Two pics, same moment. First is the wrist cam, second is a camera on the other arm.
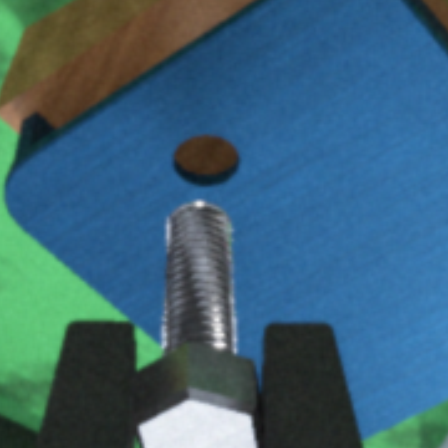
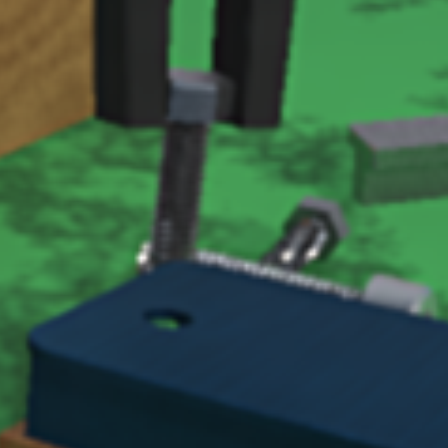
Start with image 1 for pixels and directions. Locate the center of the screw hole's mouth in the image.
(206, 161)
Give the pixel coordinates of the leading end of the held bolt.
(199, 223)
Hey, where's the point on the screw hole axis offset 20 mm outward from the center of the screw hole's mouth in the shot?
(206, 277)
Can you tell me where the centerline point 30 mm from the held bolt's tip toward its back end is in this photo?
(199, 440)
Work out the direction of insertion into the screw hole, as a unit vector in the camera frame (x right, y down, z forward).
[0.00, -0.51, 0.86]
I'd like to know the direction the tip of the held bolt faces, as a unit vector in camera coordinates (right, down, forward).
[0.00, -0.51, 0.86]
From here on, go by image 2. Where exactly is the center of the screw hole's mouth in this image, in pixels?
(168, 317)
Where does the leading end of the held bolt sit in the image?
(171, 254)
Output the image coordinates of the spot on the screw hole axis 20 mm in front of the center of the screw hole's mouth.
(182, 202)
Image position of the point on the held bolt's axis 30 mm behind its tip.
(192, 76)
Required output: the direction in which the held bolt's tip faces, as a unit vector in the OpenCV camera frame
[-0.09, 0.97, 0.21]
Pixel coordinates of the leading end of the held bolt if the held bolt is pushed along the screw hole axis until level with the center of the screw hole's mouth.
(164, 318)
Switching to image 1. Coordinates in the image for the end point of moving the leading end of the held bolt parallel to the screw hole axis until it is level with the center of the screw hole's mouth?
(199, 162)
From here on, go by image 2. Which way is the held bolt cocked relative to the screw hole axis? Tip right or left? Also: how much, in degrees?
0°
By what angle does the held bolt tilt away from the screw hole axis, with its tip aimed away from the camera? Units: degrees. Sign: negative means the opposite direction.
0
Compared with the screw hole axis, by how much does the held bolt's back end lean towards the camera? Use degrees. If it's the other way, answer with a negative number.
0
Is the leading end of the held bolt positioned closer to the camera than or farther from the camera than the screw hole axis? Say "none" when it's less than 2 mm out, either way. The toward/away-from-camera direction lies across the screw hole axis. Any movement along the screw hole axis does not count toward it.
none
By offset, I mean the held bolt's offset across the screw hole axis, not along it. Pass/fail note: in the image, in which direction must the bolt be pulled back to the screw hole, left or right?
Right
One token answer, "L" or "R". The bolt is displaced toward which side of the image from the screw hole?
L
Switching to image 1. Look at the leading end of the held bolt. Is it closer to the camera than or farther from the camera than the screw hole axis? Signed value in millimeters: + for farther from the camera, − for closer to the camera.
0
